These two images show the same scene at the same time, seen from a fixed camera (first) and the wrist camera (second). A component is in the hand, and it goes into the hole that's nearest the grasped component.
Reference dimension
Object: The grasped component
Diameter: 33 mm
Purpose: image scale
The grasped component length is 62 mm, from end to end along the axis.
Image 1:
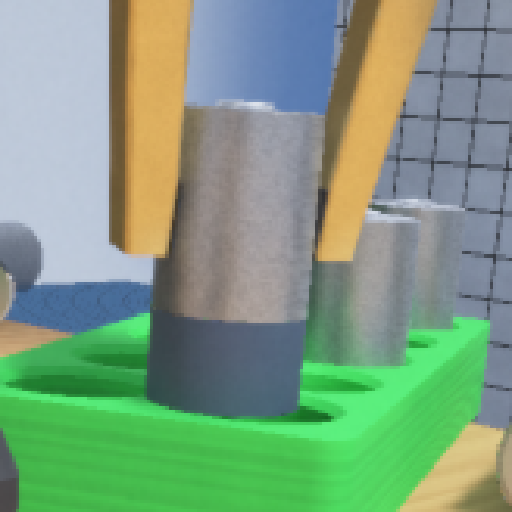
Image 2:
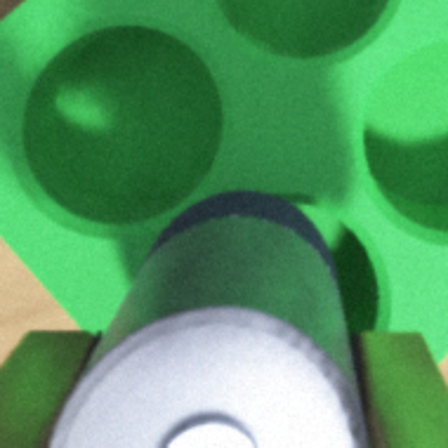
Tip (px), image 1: (221, 402)
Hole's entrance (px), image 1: (258, 405)
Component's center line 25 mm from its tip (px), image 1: (230, 286)
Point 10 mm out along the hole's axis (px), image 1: (262, 359)
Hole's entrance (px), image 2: (282, 307)
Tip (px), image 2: (239, 289)
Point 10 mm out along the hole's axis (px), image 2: (282, 328)
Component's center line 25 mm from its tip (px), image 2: (230, 345)
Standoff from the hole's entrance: 0.2 mm
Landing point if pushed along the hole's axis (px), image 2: (239, 289)
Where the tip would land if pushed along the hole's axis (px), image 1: (221, 403)
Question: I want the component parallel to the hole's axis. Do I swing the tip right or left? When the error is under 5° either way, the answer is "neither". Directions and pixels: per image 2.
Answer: neither
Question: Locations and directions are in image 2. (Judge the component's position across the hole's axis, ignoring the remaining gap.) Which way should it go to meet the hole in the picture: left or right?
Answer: Right
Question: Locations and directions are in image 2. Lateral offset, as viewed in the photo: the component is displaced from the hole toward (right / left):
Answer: Left
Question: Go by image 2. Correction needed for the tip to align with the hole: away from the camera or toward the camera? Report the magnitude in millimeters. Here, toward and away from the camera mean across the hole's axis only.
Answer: 2.7 mm away
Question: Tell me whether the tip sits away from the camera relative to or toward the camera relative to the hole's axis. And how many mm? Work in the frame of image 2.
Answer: 2.7 mm toward
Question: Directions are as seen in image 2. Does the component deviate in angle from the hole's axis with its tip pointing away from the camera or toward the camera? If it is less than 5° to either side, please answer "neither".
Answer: neither
